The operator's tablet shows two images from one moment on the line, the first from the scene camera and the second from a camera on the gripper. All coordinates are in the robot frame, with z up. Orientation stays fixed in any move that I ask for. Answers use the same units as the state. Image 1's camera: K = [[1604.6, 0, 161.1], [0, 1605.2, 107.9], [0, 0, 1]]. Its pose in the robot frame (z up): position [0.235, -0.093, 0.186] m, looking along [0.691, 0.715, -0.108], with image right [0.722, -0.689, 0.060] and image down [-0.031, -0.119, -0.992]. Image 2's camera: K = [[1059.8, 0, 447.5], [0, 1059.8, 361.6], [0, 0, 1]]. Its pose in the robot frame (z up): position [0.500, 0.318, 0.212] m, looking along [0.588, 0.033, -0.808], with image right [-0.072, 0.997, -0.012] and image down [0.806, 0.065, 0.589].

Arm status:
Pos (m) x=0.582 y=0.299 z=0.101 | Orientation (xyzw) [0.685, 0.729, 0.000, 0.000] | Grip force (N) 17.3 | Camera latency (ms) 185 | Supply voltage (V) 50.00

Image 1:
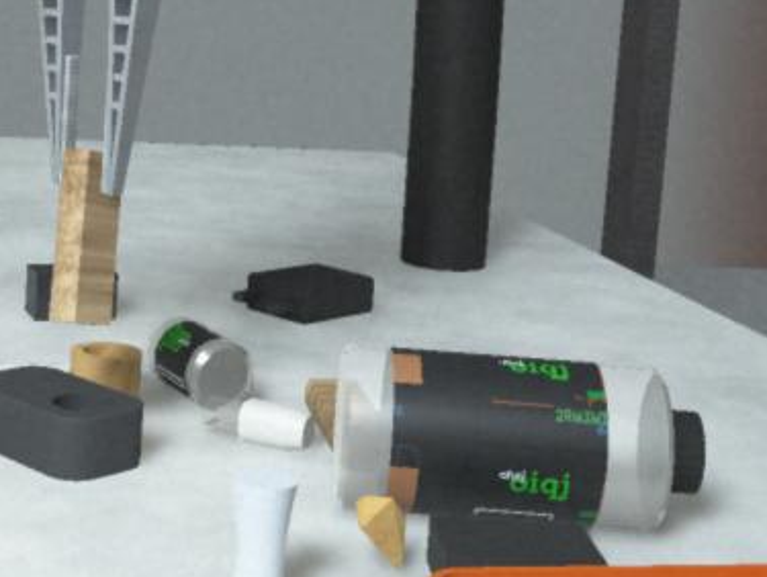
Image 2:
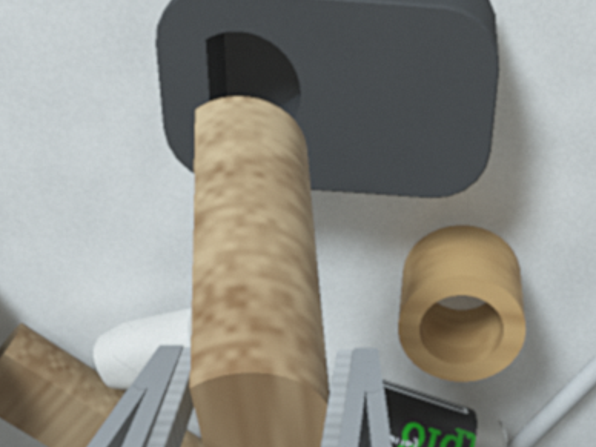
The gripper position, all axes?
x=0.582 y=0.299 z=0.101
